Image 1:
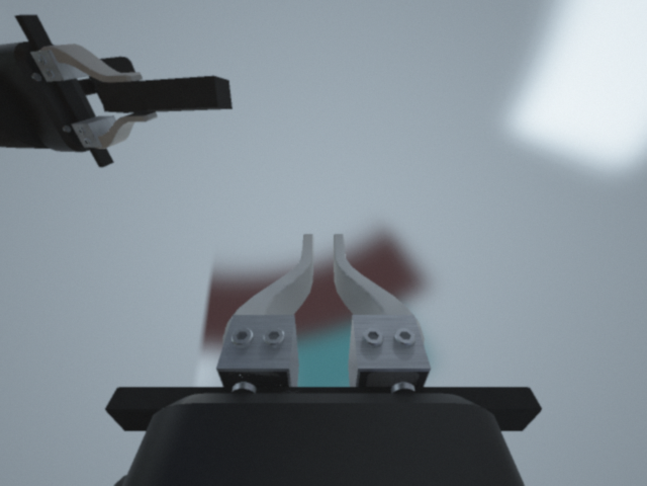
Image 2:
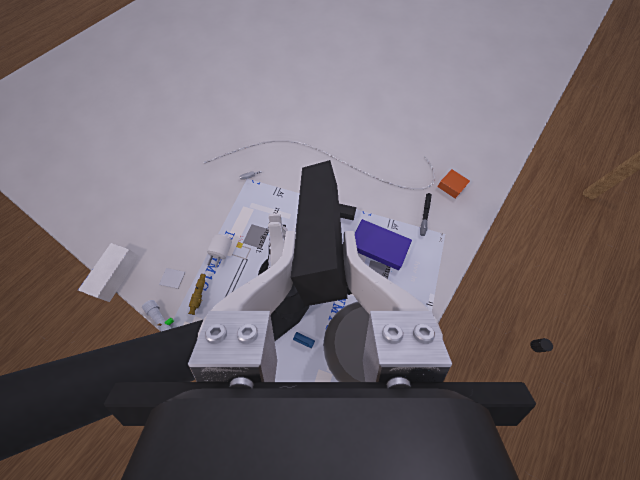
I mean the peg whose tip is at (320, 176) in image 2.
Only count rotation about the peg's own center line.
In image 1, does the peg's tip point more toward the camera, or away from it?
toward
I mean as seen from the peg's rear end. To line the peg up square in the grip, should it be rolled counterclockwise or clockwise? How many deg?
clockwise, 16°
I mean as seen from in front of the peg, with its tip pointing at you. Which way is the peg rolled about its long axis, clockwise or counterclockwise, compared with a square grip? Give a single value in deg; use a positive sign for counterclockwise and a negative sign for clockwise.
-16
